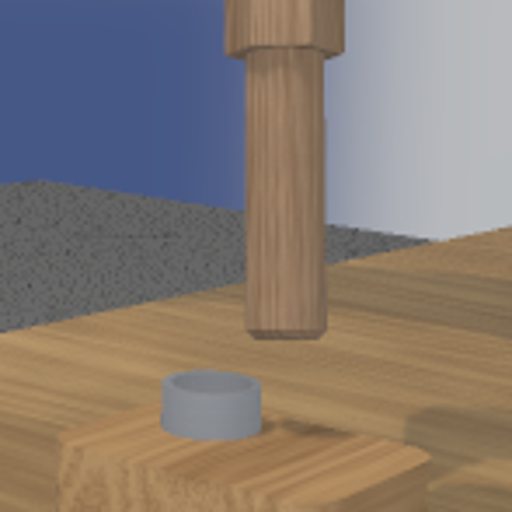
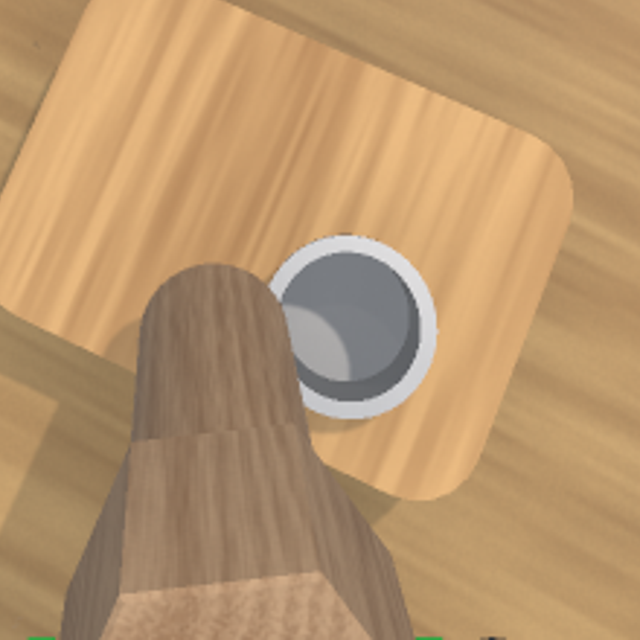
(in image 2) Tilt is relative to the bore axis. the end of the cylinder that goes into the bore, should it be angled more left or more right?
right
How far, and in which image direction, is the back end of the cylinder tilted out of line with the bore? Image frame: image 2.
4° to the right
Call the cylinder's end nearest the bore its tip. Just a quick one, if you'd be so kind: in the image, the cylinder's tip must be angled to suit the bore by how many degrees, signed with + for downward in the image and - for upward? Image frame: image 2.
+14°
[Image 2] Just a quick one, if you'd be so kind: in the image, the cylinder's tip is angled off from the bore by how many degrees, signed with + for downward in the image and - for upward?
-14°
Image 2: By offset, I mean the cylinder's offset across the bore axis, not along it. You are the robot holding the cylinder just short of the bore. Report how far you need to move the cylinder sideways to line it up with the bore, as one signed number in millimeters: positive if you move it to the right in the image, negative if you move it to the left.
+18.2 mm
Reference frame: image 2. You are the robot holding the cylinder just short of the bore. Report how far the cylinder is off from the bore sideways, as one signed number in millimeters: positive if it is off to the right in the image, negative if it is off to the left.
-18.2 mm
